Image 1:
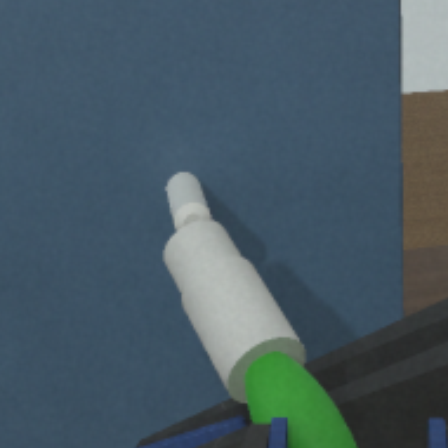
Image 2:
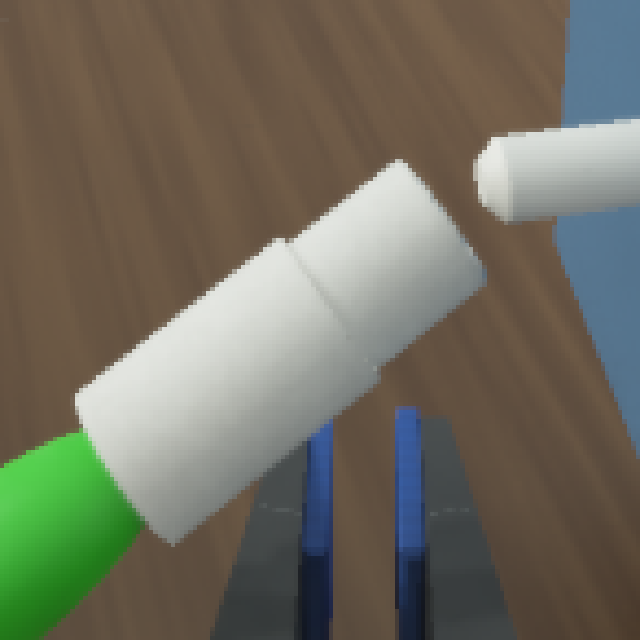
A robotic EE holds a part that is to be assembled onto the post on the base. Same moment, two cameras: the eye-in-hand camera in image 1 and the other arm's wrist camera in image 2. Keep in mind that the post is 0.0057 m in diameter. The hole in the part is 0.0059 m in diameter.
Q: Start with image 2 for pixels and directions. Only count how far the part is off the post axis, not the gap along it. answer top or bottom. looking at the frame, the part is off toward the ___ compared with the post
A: bottom
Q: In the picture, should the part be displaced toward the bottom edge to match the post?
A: No
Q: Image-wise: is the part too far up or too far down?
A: Too far down
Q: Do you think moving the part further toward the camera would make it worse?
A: No
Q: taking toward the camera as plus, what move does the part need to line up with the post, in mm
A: +2 mm
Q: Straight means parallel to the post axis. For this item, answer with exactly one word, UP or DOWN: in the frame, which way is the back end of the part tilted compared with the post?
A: DOWN
